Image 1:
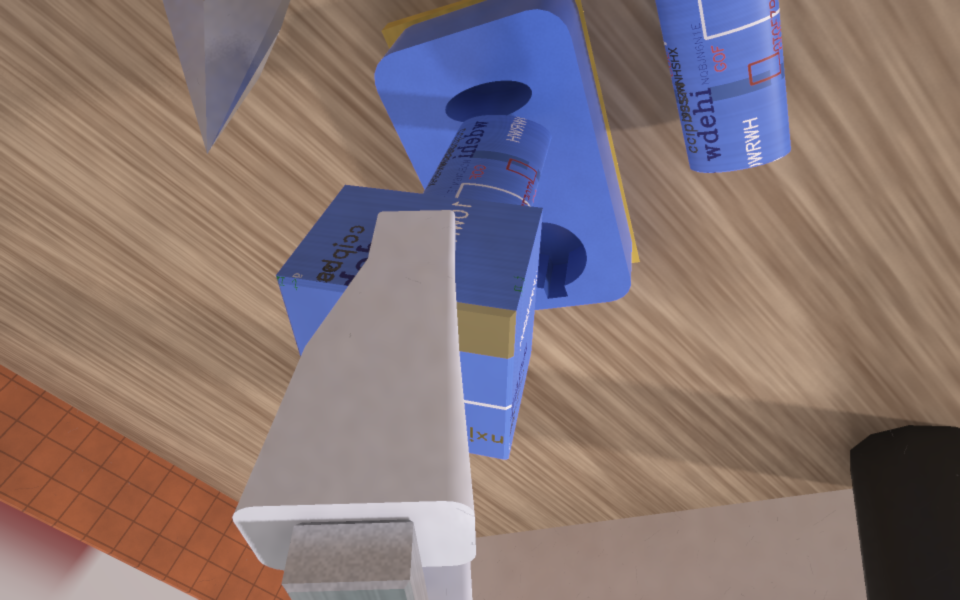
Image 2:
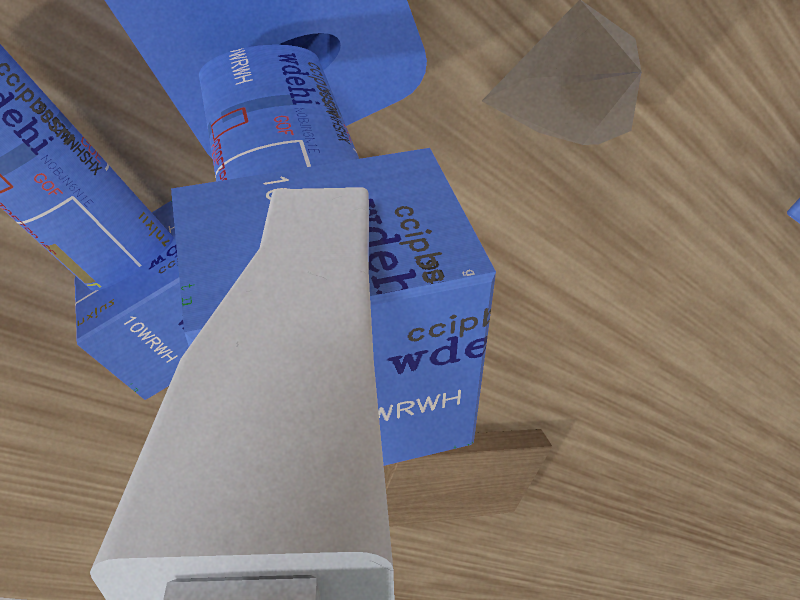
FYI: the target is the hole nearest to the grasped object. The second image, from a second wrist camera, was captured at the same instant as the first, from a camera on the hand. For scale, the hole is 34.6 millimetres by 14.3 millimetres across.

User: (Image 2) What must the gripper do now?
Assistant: Swing the grasped object's tail end 4° toward the viewer, pivoting on its tip. Twist it 19° anticlockwise, as seen from its tail end. Shift the grasped object 7.9 mm to the right and 6.7 mm away from the viewer. Then guide it straight in.
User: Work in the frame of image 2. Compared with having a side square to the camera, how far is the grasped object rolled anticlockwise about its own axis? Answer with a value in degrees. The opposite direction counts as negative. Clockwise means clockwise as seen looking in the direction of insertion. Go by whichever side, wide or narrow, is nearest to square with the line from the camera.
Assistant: -7
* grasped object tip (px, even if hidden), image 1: [505, 131]
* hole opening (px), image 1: [487, 102]
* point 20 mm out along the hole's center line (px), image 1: [476, 128]
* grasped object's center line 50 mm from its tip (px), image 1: [475, 204]
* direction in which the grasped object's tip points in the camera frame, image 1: [0.22, -0.65, 0.73]
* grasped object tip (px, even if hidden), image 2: [259, 66]
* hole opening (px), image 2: [287, 66]
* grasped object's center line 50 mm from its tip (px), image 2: [288, 167]
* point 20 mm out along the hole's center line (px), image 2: [297, 96]
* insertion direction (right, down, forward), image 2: [-0.25, -0.65, 0.72]
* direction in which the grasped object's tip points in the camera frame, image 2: [-0.27, -0.69, 0.67]
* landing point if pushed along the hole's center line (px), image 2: [255, 51]
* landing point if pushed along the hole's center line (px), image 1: [510, 118]
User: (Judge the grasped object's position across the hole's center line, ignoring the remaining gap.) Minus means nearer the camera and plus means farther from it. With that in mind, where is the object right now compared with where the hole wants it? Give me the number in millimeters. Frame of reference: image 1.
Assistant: +2.5 mm
